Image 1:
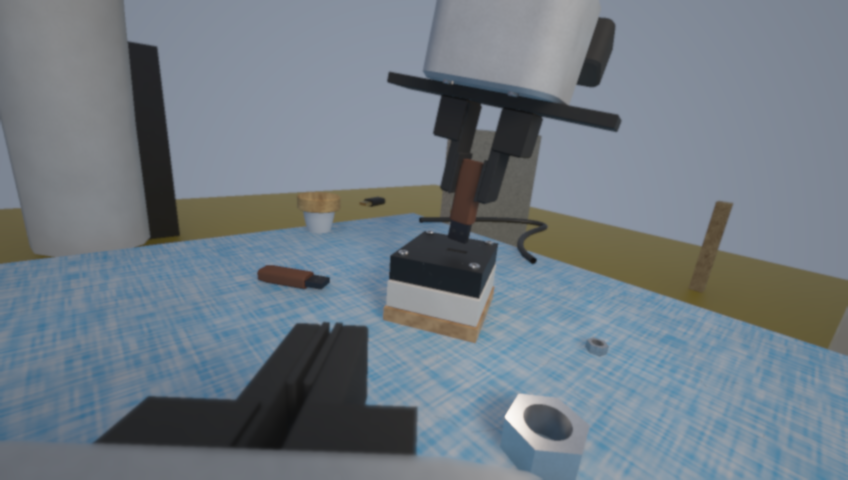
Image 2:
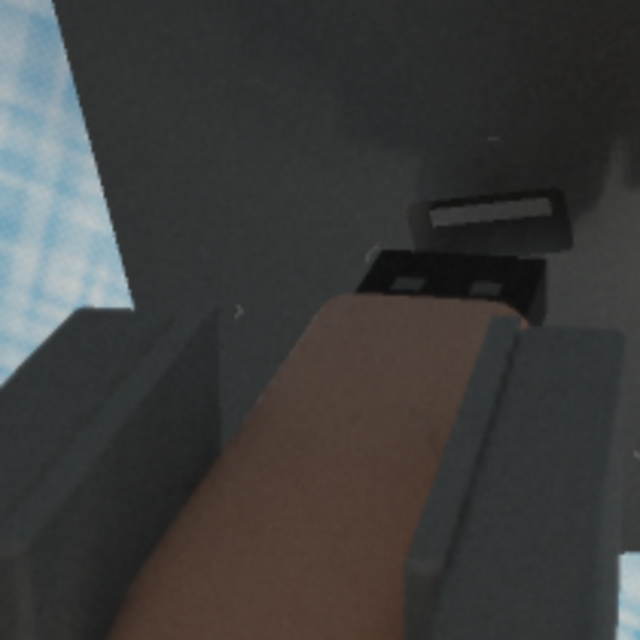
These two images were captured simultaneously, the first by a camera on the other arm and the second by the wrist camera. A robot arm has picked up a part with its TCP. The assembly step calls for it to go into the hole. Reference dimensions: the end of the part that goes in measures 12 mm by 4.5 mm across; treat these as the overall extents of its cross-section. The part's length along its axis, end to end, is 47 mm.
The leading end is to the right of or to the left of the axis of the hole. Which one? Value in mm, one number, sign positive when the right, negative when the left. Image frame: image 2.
0.2
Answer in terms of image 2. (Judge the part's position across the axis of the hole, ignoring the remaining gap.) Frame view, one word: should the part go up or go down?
up
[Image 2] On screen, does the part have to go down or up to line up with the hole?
Up
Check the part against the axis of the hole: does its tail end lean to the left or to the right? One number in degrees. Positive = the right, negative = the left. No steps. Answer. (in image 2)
6
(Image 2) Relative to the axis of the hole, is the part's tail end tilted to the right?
yes
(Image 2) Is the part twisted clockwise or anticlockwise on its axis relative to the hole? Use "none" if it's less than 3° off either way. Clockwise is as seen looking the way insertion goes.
clockwise
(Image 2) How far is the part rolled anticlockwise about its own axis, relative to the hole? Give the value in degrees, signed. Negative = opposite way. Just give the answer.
-12
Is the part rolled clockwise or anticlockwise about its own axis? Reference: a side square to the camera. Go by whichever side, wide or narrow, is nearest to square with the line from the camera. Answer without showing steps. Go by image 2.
anticlockwise
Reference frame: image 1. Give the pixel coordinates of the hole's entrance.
(456,250)
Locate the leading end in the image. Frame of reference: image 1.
(457,240)
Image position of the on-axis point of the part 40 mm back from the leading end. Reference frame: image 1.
(472,173)
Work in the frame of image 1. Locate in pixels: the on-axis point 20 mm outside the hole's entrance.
(460,218)
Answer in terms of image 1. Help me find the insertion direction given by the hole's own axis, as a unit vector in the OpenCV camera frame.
[-0.08, 0.95, 0.29]
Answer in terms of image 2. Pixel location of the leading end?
(464,281)
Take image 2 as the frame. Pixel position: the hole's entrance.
(489,227)
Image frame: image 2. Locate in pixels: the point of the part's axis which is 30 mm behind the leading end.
(344,523)
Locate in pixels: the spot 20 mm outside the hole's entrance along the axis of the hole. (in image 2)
(396,351)
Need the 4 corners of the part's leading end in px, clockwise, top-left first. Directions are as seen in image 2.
(381,247), (548,257), (547,315), (381,305)
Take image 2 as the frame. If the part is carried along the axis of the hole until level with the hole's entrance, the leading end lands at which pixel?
(492,242)
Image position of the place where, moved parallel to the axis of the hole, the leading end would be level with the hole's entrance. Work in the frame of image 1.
(456,251)
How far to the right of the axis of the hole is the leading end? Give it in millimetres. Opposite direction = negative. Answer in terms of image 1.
-0.2
